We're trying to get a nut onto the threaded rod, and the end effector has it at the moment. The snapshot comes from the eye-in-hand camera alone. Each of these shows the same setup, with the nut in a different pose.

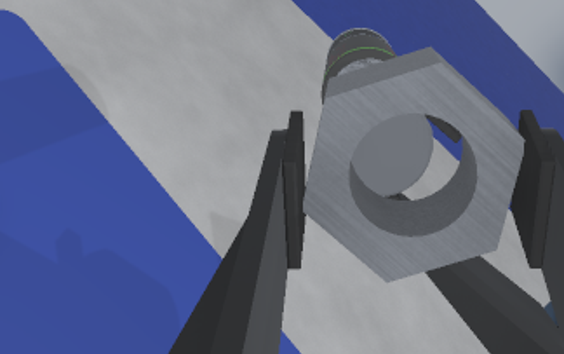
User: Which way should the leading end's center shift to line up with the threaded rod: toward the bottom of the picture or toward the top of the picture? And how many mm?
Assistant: down, 0.5 mm

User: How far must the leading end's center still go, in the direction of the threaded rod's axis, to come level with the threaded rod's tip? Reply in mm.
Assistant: Hard to tell from nearly end-on: roughly 0 to 15 mm. A look from the side would help.

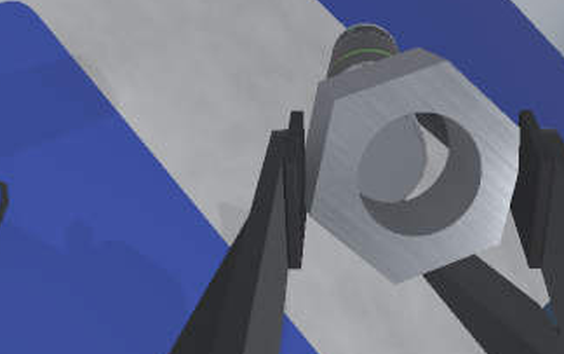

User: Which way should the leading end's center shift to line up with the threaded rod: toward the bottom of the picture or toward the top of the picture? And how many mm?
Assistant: down, 3.5 mm

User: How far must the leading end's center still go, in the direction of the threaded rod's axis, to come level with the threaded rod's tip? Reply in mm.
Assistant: Hard to tell from nearly end-on: roughly 0 to 16 mm. A look from the side would help.

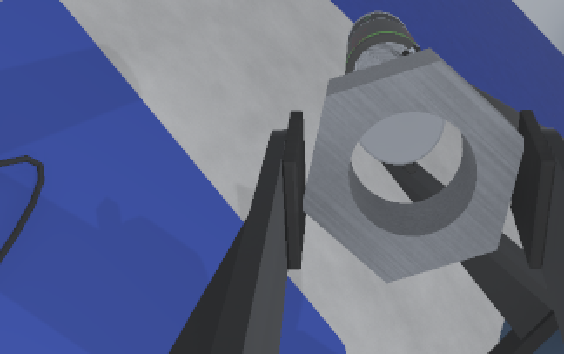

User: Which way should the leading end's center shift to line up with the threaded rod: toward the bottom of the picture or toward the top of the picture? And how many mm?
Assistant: 0.0 mm

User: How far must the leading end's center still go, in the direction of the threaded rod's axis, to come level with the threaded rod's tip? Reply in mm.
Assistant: Hard to tell from nearly end-on: roughly 22 to 42 mm. A look from the side would help.

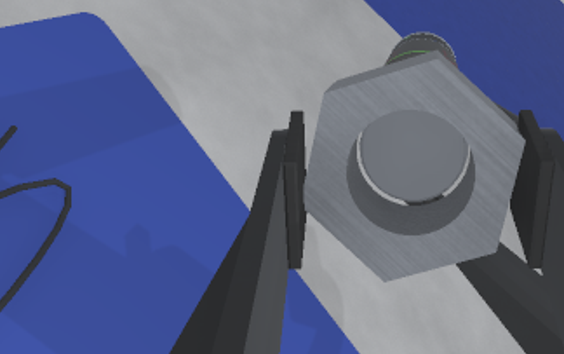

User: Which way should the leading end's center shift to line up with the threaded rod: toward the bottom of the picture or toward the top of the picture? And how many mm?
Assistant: up, 0.1 mm

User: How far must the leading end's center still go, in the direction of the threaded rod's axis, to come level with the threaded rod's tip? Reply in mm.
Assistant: Hard to tell from nearly end-on: roughly 0 to 12 mm. A look from the side would help.

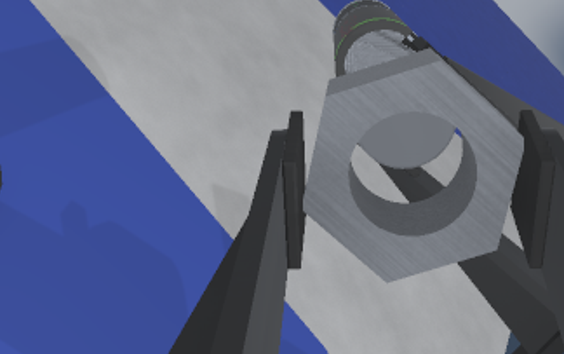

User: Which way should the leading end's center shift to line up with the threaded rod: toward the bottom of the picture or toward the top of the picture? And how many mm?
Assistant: up, 6.0 mm

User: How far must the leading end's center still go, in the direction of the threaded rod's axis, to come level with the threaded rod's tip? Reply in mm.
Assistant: Hard to tell from nearly end-on: roughly 0 to 15 mm. A look from the side would help.

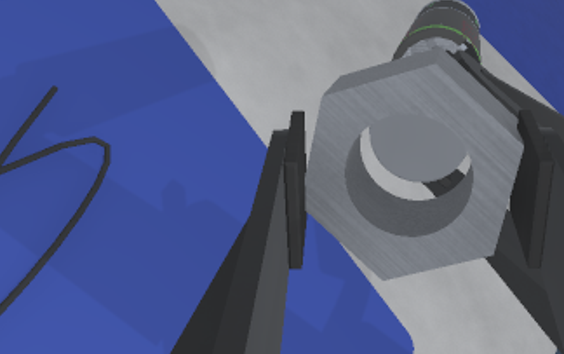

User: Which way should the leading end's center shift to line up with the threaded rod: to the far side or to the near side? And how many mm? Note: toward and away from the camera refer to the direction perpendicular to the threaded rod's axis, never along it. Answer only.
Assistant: 0.0 mm

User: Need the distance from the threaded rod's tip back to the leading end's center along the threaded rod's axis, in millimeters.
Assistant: 9.6 mm

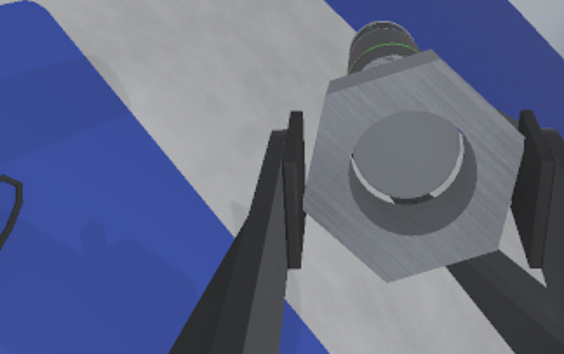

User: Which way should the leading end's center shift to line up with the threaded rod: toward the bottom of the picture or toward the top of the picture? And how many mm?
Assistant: down, 0.1 mm

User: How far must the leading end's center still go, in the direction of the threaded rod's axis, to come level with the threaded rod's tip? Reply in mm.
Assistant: Hard to tell from nearly end-on: roughly 0 to 14 mm. A look from the side would help.

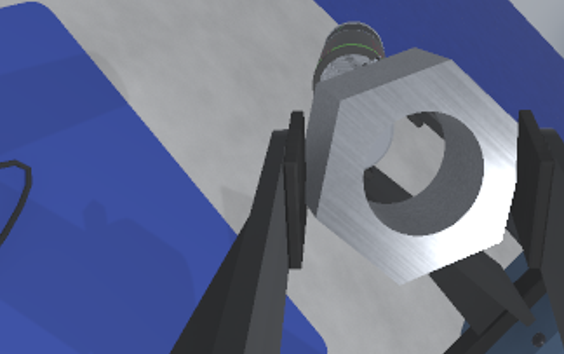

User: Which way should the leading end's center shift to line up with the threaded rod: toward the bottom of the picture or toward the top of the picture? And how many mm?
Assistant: down, 5.9 mm

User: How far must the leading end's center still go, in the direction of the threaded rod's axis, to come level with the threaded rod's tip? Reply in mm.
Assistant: Hard to tell from nearly end-on: roughly 36 to 58 mm. A look from the side would help.
